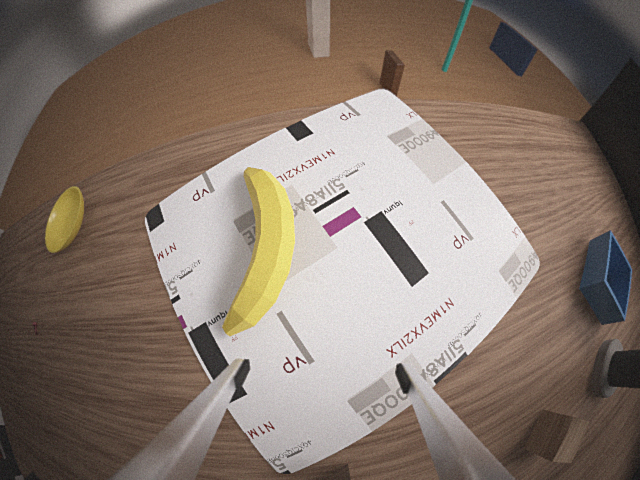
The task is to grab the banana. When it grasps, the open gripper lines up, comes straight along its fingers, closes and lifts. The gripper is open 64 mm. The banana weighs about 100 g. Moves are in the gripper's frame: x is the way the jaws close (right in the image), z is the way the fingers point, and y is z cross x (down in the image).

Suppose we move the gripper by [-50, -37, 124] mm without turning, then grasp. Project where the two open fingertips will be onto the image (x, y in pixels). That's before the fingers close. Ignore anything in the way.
[236, 244] and [305, 246]

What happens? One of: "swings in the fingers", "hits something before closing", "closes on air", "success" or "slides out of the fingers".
success

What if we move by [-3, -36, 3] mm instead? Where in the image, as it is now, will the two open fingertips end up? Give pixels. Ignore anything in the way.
[239, 284] and [395, 289]

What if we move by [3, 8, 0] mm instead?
[259, 379] and [399, 382]
